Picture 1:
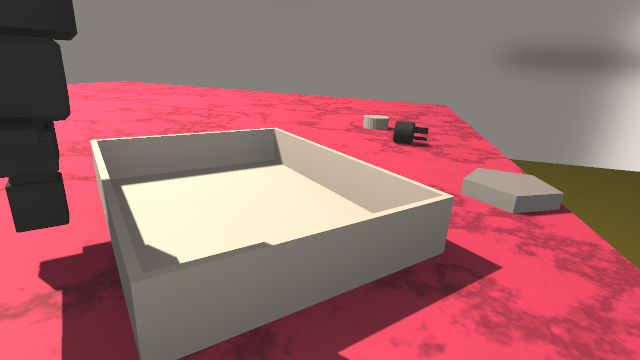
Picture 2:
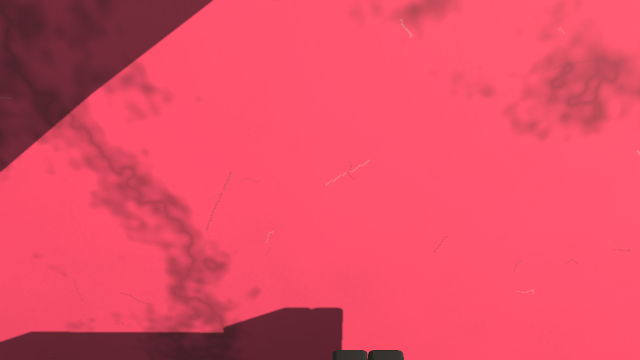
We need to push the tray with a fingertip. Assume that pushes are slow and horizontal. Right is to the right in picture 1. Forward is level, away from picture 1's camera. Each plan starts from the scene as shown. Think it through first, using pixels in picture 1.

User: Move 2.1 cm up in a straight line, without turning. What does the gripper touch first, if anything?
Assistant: Path of the gripper's tip: (44, 222) to (35, 182)
Height above the table: 1.9 cm to 4.0 cm
Nothing is in the way.
Answer: Nothing

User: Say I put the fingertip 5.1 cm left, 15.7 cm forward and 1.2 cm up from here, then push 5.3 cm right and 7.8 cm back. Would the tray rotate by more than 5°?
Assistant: Center of mass: (243, 199)
Path: (112, 132) to (127, 158)
Looking along the push, its line passes 6.1 cm right of the center of mass.
Pushing on the right turns it counterclockwise.
Answer: Yes
